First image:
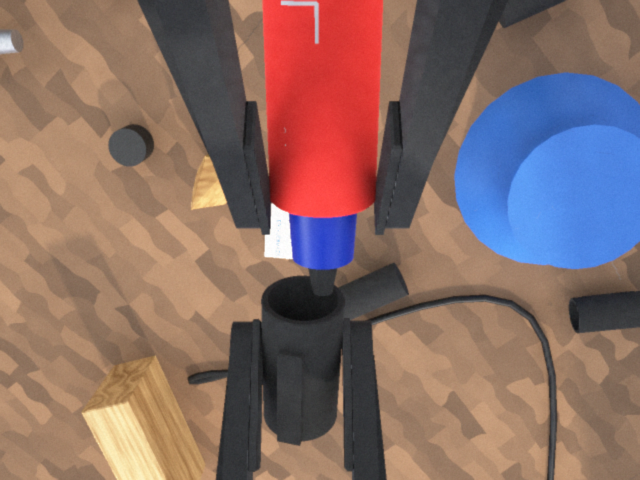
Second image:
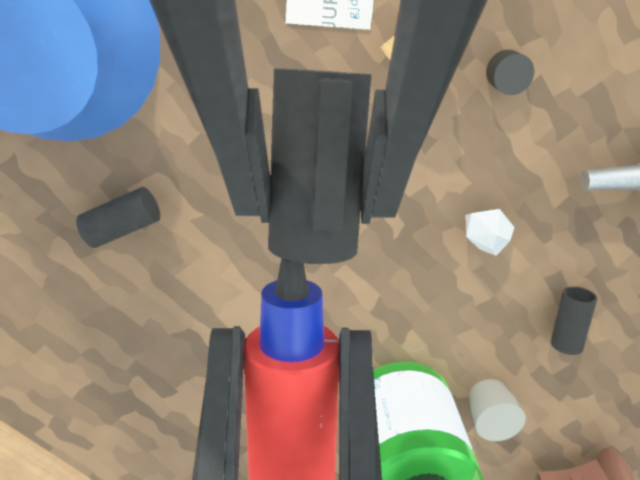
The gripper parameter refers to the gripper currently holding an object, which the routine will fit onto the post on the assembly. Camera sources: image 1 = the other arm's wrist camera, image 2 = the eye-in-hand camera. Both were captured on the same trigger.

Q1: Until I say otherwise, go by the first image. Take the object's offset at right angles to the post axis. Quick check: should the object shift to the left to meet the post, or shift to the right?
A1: It should shift to the right.
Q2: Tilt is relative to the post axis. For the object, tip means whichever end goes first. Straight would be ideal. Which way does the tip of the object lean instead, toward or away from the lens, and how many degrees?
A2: Toward the lens, 8°
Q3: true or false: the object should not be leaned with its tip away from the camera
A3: false
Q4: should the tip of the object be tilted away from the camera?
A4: yes
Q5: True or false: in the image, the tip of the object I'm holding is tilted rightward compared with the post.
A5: True
